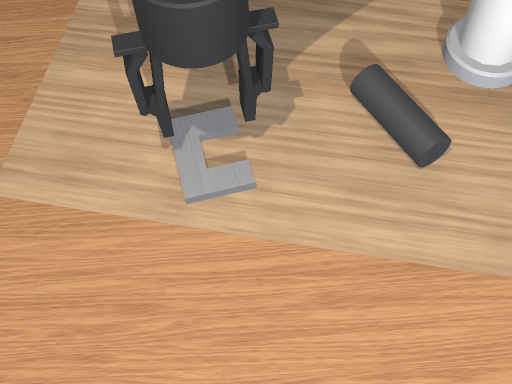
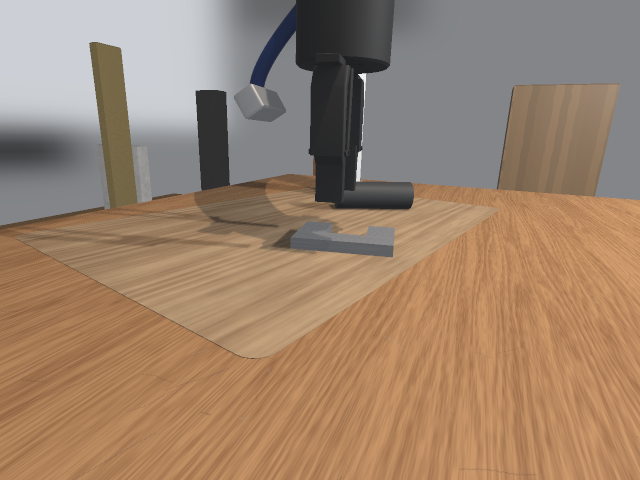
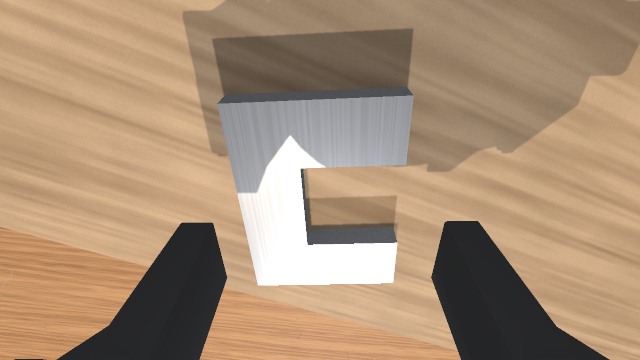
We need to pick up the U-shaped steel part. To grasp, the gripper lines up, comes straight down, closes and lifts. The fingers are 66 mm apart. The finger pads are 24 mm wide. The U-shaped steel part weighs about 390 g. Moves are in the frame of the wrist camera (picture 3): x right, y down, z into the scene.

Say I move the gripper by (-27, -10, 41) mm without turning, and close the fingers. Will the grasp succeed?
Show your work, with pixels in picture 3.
Open fingertips: (188, 208) and (339, 207)
Their height above the table: 7 mm
Way in: clear.
The fingers overlap it by 4 mm from their tips.
Width at the pads: 26 mm
Once gripped, the pads press on it head-on.
Weight: about 390 g
Center of mass: (310, 202), 16 mm horizontally from the middle of where it's gripped
The pads can hold that.
Answer: Yes

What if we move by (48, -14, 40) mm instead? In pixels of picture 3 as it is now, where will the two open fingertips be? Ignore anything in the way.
(359, 198) and (513, 197)

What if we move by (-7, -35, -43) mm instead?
(96, 102) and (492, 96)

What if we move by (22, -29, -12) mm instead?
(288, 153) and (539, 151)

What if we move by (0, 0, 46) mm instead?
(253, 229) and (398, 228)
